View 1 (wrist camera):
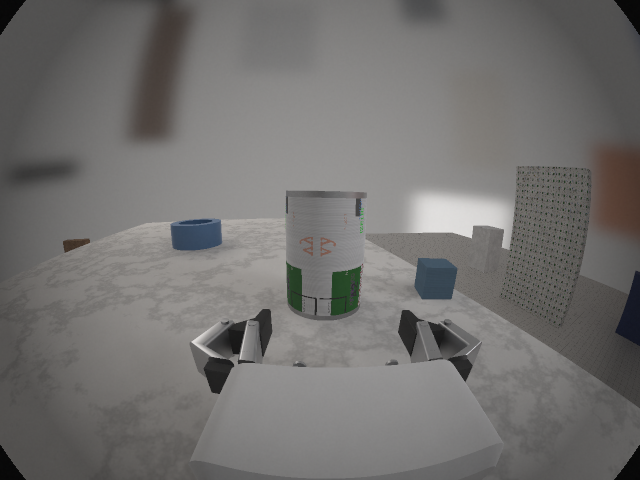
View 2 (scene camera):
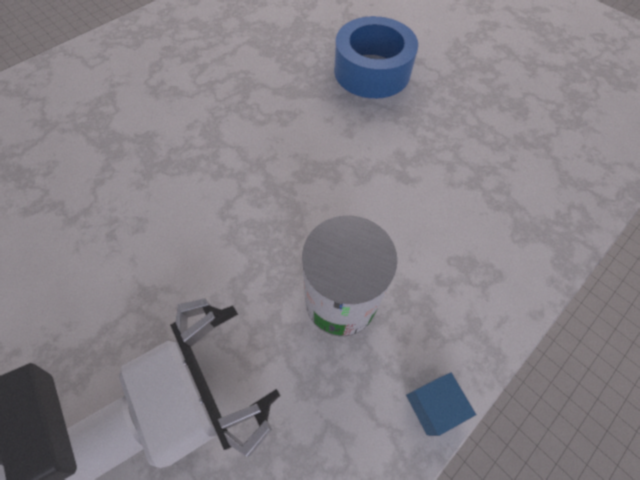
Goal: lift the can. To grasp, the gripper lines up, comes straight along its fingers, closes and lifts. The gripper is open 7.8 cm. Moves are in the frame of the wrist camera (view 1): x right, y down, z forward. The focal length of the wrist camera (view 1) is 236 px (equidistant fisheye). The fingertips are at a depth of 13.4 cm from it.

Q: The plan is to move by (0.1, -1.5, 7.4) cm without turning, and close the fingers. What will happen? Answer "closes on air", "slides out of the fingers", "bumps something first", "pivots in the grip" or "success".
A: slides out of the fingers

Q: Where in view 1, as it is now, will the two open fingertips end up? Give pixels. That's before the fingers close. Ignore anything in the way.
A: (288, 277) and (375, 278)
